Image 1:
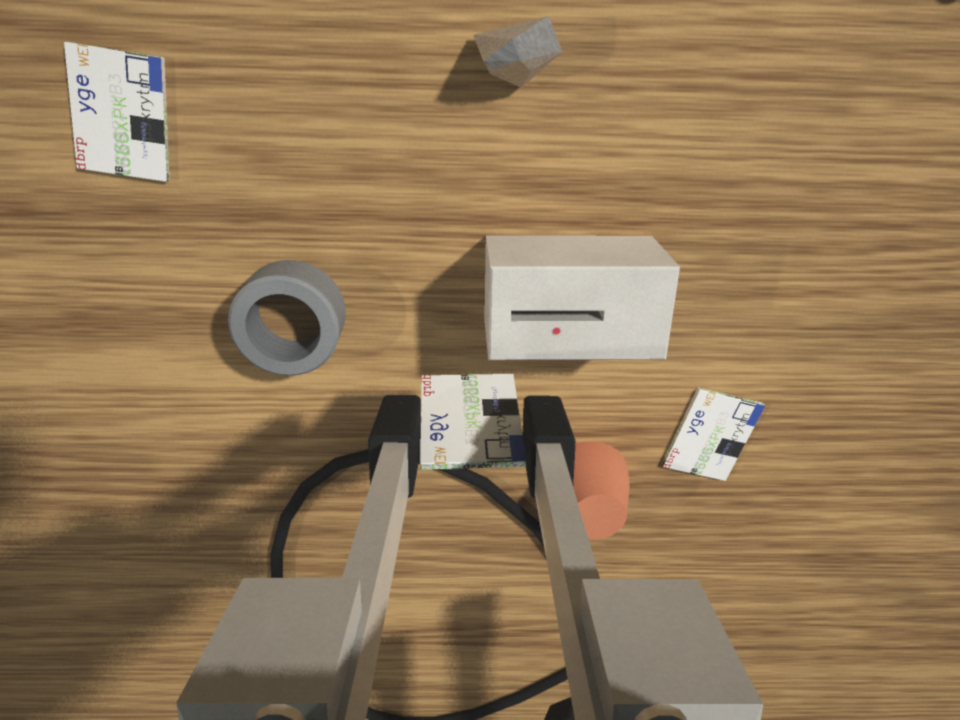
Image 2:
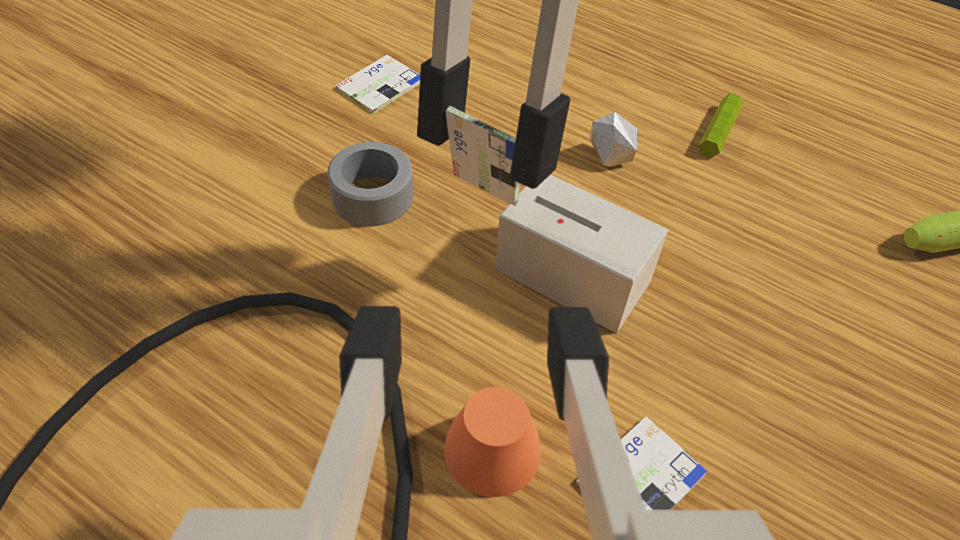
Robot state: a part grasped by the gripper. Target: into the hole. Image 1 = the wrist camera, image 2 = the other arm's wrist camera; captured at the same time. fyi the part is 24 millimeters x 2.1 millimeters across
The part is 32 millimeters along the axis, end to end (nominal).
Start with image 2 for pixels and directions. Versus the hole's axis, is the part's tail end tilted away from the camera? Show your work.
If it were straight, the part would be seen about 45° from end-on
It's seen about 35° from end-on
Its tail end leans 45 - 35 = 10° toward the camera, so its leading end points away from the camera
=> no
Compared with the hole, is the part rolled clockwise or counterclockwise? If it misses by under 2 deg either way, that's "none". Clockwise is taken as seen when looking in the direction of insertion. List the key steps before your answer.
Across its leading end, its midline runs from (455, 172) to (516, 204)
Matched to the hole, that would run from (455, 172) to (516, 204)
So it's rolled about 0°
=> none
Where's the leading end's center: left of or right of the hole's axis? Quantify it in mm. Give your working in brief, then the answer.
Leading end at (485, 188), hole at (567, 213)
Gap along the axis ≈ 9.1 mm
Pushed straight in, it lands at (484, 207)
Its miss has a component of 82.7 px left
Scale that way ≈ 2.98 px/mm
Offset = 82.7 / 2.98 = 27.8 mm
=> 27.8 mm left
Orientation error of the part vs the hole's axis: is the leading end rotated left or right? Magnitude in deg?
3 deg right
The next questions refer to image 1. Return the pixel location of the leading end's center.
(467, 377)
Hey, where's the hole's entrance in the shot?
(557, 315)
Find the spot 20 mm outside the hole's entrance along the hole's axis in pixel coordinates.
(568, 347)
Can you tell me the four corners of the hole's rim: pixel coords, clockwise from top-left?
(511, 310), (604, 310), (603, 321), (510, 321)
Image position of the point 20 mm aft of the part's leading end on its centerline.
(471, 429)
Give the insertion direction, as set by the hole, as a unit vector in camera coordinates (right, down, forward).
[-0.03, -0.45, 0.89]
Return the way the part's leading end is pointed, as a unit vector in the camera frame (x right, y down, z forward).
[-0.05, -0.61, 0.79]
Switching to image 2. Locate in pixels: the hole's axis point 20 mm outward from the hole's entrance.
(575, 170)
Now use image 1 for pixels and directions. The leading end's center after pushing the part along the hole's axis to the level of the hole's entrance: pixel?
(467, 361)
